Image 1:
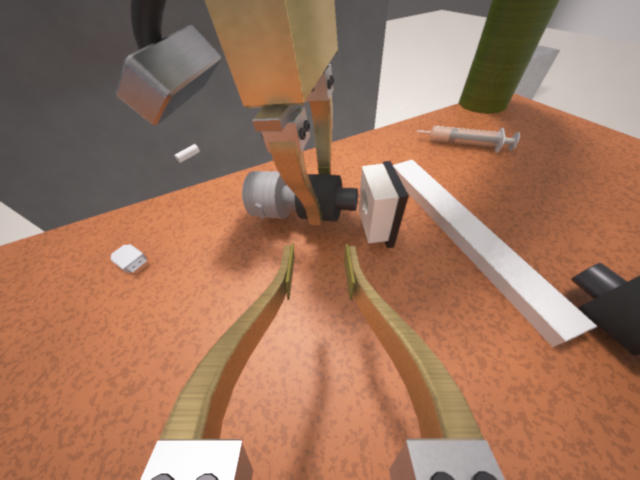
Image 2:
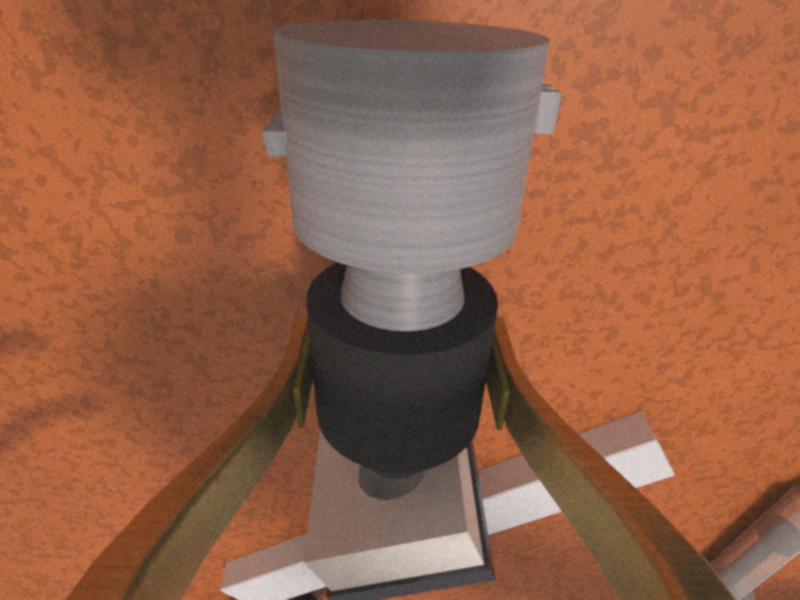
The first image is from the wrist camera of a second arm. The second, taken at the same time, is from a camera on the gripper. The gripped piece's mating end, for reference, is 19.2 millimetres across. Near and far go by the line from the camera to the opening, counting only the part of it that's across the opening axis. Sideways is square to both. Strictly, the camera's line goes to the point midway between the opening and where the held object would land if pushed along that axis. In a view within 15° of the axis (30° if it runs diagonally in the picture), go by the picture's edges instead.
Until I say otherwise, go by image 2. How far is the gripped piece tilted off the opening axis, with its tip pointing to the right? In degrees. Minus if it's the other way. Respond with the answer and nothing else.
-20
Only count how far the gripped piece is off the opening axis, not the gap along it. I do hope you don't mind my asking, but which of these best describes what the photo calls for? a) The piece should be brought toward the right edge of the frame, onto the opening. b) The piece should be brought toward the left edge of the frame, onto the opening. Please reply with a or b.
b
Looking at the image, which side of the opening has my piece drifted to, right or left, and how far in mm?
Right, 2.9 mm
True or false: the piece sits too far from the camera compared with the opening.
False
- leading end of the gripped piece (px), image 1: (356, 199)
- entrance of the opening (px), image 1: (364, 201)
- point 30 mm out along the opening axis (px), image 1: (328, 206)
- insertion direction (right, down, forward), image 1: [0.99, -0.13, 0.02]
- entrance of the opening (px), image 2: (392, 464)
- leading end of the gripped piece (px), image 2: (397, 449)
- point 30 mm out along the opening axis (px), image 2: (349, 392)
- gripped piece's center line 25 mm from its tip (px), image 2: (399, 376)
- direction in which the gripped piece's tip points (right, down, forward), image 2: [-0.03, 0.83, 0.55]
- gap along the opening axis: 6.0 mm
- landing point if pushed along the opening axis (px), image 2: (404, 462)
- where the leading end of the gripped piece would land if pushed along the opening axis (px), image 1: (363, 198)
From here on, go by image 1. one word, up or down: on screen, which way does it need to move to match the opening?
down
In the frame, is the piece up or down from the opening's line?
It's up from the line in the frame.
